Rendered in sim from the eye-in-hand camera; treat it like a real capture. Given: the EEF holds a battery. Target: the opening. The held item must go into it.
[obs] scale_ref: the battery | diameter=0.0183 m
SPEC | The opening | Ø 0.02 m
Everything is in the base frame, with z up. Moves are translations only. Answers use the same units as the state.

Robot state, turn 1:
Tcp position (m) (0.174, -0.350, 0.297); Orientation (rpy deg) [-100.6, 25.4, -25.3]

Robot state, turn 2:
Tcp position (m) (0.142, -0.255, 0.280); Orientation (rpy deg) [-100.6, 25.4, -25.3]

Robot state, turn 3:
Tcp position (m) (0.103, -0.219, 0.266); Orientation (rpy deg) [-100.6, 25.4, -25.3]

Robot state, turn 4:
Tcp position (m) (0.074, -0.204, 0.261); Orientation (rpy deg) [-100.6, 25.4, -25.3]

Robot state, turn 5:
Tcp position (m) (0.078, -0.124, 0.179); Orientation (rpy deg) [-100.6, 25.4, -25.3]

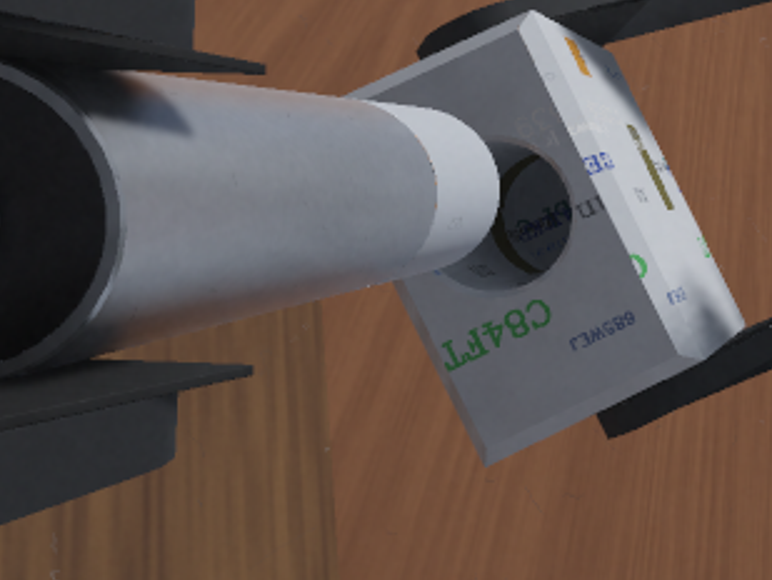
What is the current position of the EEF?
(0.078, -0.124, 0.179)
